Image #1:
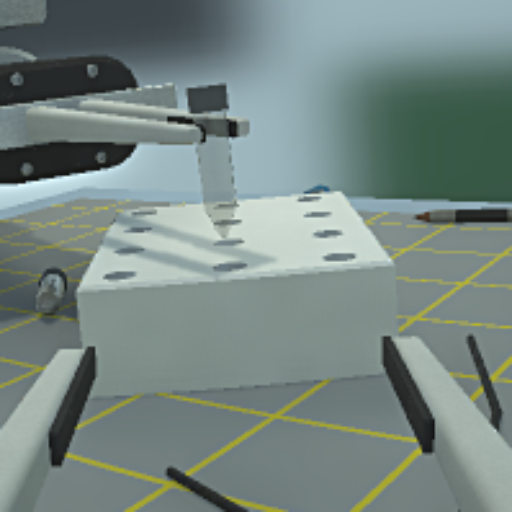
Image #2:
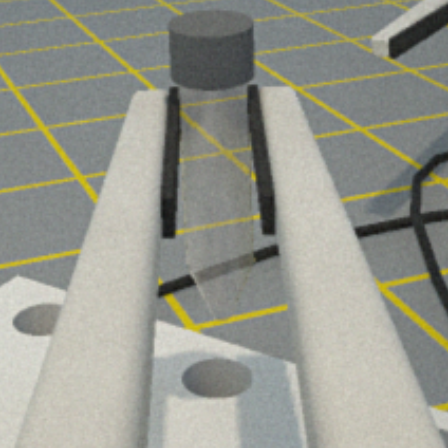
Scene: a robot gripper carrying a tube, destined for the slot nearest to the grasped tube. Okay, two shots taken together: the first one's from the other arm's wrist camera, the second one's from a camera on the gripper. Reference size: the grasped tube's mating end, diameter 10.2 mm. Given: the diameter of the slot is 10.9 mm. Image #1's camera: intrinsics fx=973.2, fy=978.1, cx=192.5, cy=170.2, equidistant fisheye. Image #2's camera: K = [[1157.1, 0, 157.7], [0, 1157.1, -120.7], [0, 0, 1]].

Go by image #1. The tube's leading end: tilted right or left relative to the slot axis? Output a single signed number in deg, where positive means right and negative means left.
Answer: 2
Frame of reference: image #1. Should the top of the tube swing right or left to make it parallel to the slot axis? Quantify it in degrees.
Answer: 2 degrees right
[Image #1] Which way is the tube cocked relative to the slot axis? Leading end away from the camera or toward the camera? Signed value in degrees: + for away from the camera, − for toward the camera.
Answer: -3
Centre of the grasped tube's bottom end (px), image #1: [224, 236]
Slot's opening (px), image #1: [229, 266]
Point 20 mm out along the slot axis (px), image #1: [224, 204]
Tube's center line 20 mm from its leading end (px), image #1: [216, 172]
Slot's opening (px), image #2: [217, 378]
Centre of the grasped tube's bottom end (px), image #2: [222, 316]
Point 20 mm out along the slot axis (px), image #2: [212, 254]
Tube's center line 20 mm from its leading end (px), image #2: [217, 194]
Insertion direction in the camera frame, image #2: [0.04, 0.99, 0.13]
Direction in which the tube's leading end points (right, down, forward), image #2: [0.05, 0.98, 0.20]
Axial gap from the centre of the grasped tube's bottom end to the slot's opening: 10.0 mm
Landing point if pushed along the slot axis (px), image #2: [224, 378]
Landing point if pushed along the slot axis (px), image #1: [226, 267]
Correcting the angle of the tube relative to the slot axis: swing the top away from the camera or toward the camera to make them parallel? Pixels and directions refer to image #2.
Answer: Away
